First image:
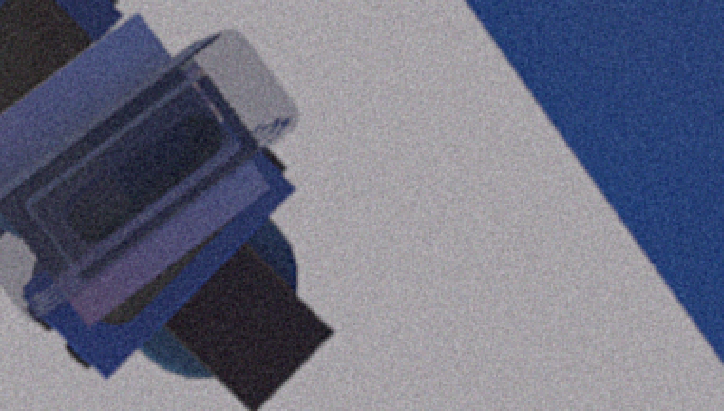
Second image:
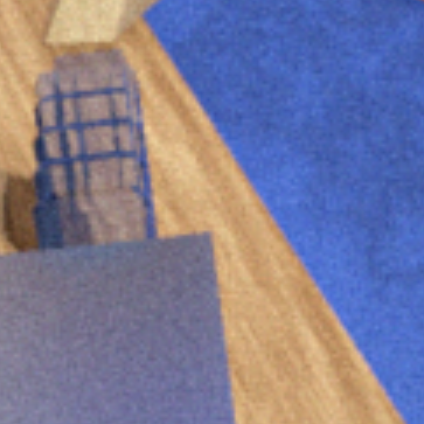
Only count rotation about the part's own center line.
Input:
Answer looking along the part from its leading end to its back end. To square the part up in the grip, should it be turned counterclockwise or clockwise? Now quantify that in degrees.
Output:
counterclockwise, 8 degrees
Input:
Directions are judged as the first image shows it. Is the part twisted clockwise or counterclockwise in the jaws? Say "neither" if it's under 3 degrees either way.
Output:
clockwise
